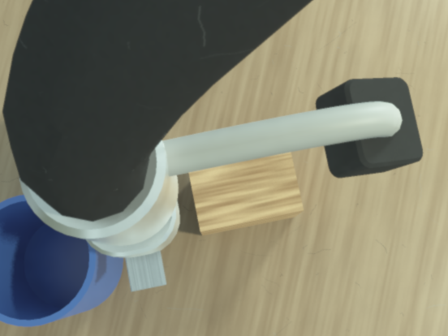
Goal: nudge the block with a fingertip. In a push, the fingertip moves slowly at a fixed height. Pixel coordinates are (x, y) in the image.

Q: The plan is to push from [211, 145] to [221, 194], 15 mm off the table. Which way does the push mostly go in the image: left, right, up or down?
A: down

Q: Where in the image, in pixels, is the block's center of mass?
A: [244, 194]

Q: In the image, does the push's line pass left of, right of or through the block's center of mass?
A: Left of it

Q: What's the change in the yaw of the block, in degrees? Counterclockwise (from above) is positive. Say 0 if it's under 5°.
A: 26
